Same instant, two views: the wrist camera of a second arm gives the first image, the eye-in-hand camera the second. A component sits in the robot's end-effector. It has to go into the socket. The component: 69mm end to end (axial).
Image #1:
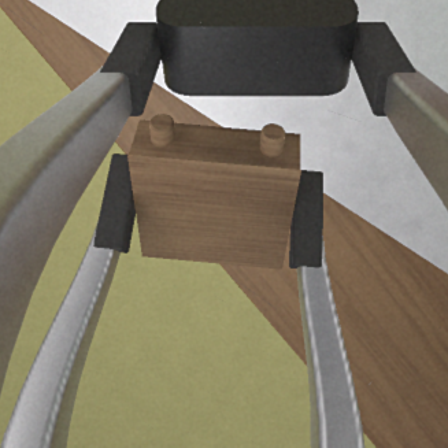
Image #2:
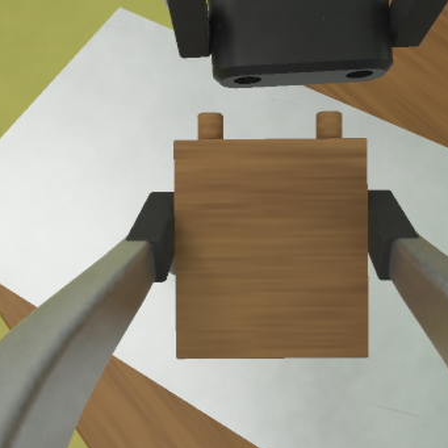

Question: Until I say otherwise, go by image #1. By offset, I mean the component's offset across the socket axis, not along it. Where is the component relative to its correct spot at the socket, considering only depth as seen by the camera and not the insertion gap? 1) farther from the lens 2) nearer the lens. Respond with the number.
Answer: 2

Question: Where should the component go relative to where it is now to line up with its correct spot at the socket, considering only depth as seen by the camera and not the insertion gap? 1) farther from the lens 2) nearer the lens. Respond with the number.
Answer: 1

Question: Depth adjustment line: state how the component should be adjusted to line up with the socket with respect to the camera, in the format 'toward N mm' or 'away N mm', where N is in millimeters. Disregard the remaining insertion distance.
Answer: away 6.0 mm

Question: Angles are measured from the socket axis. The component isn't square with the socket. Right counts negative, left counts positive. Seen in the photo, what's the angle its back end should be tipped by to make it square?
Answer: -3°

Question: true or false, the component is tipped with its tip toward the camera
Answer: true

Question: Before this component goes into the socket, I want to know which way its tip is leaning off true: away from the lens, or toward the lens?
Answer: Toward the lens

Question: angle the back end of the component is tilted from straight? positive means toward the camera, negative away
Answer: -2°

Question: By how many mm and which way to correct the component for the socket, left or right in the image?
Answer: 12.1 mm right

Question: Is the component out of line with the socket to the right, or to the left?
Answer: left
